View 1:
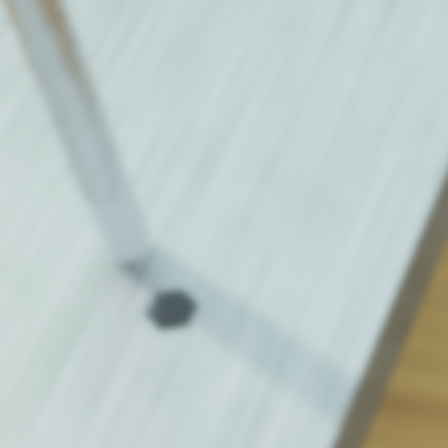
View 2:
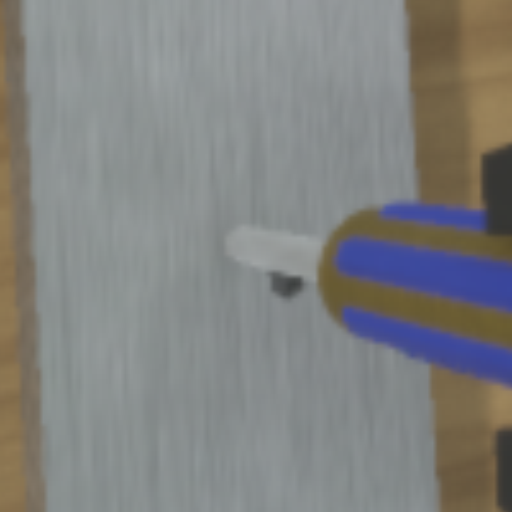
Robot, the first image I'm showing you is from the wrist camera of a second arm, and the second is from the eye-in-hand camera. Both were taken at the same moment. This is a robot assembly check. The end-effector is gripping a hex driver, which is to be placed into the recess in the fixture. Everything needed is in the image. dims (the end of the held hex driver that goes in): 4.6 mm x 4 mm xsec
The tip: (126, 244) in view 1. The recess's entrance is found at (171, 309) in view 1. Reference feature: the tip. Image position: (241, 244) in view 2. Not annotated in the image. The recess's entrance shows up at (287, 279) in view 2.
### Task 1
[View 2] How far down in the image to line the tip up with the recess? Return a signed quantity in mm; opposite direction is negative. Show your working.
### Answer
Tip at (241, 244), recess at (287, 279)
Gap along the axis ≈ 1.3 mm
Pushed straight in, it lands at (238, 244)
Its miss has a component of 41.8 px up in the image
Scale that way ≈ 8.19 px/mm
Offset = 41.8 / 8.19 = 5.1 mm
Answer: 5.1
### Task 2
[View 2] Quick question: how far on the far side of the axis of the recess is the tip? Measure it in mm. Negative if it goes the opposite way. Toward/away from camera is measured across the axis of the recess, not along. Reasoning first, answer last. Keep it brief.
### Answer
View 2: tip at (241, 244), recess at (287, 279)
View 1: tip at (126, 244), recess at (171, 309)
Let g be the gap along the axis, d the offset away from view 2's camera, and s the offset downward in view 2
s ≈ -5.1 mm
In view 2 it looks -5.0 mm out along the axis: 0.33 g + 0.94 d + 0.03 s = -5.0
In view 1 it looks 6.4 mm out along the axis: 0.59 g - 0.35 d - 0.73 s = 6.4
Solving: g = 1.2 mm, d = -5.6 mm
Answer: -5.6
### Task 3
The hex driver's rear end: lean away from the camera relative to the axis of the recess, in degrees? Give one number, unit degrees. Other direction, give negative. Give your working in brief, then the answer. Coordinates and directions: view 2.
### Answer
Tip at (241, 244)
50 mm back along its center line: (375, 272)
If it were straight, that would be at (394, 217)
The difference has a component of 25.2 px closer to the camera
At about 9.19 px/mm, that's 25.2 / 9.19 = 2.7 mm
Its rear end leans asin(2.7 / 50) = 3° that way, so its tip points farther from the camera
Answer: -3
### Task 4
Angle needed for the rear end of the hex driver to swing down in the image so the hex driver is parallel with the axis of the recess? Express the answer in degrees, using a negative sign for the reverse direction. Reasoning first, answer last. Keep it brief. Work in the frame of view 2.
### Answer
Tip at (241, 244)
50 mm back along its center line: (375, 272)
If it were straight, that would be at (394, 217)
The difference has a component of 51.6 px down in the image
At about 9.93 px/mm, that's 51.6 / 9.93 = 5.2 mm
Its rear end leans asin(5.2 / 50) = 6° that way, so its tip points up in the image
Answer: -6
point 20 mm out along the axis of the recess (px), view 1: (146, 166)
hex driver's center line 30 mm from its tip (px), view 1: (50, 43)
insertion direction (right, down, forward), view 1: [0.02, 0.64, 0.77]
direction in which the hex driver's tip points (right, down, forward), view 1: [0.09, 0.57, 0.82]
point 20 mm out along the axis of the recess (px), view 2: (344, 272)
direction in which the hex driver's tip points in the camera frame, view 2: [-0.32, 0.02, 0.95]
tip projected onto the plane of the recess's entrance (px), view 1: (128, 252)
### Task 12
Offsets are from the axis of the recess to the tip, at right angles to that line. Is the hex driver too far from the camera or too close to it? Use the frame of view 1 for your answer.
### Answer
Too far from the camera, by 7.0 mm.
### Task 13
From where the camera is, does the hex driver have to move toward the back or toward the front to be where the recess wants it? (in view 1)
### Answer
front
